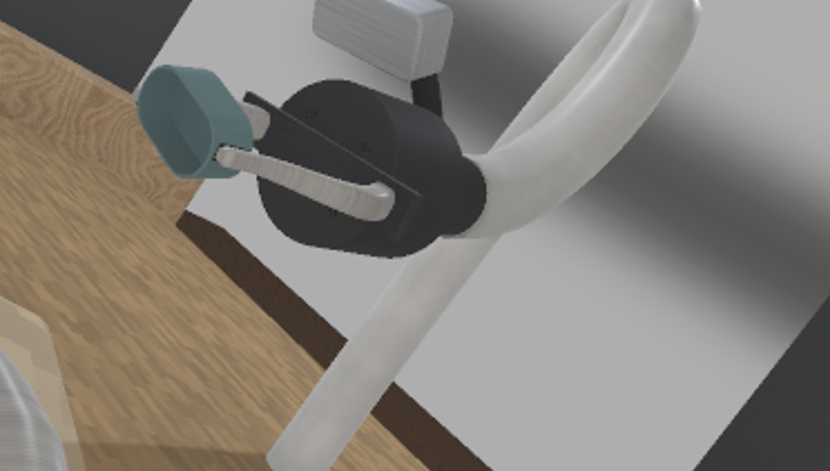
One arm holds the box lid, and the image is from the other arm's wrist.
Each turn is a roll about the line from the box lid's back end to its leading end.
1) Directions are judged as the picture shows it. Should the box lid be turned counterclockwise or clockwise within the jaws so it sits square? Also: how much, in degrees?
18° counterclockwise
